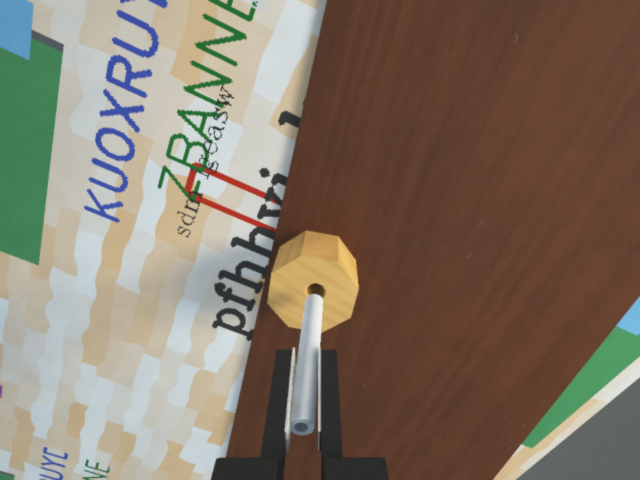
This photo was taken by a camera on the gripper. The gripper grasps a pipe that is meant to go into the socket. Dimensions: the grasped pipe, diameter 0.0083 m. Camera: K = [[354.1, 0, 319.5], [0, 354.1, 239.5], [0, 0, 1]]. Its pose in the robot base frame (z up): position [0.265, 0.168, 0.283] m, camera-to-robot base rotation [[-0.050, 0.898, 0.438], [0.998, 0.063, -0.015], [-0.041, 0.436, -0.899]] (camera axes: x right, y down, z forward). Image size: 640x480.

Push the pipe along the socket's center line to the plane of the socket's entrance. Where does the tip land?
[314, 293]
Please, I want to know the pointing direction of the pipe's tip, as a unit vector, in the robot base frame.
[-0.02, 0.01, -1.00]
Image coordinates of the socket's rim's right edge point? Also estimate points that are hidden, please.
[324, 292]
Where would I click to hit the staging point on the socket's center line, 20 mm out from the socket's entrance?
[313, 318]
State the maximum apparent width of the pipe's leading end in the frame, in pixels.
18 px
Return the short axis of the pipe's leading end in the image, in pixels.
14 px
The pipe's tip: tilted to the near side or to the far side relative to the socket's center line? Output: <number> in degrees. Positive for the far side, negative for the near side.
-1.3
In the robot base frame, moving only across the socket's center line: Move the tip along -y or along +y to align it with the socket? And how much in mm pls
+y, 0.3 mm
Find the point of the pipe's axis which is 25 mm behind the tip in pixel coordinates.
[310, 338]
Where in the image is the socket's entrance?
[315, 292]
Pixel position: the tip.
[314, 301]
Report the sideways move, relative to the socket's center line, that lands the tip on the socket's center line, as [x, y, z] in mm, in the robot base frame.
[-0.6, 0.3, 0.0]
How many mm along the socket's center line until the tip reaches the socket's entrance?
6.6 mm
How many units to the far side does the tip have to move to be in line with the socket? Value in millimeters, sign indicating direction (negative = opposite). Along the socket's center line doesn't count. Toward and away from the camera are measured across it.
-0.7
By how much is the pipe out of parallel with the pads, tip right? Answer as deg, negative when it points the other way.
2.7
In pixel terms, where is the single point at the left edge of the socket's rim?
[306, 291]
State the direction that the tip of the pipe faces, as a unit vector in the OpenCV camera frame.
[0.05, -0.45, 0.89]
